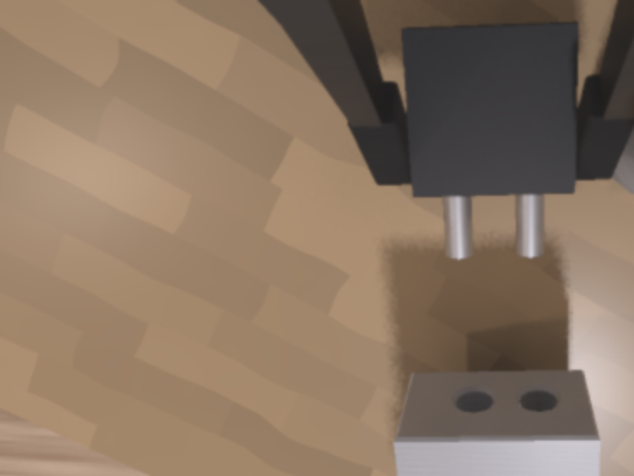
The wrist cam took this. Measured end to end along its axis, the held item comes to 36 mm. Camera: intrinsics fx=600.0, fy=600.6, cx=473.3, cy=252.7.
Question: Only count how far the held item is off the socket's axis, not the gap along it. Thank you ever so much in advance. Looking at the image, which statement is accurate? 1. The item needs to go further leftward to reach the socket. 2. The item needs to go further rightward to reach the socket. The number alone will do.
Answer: 2
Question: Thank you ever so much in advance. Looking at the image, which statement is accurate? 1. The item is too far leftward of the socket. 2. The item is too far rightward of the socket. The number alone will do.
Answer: 1
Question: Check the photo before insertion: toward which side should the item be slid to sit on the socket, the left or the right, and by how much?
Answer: The right, 1.2 mm
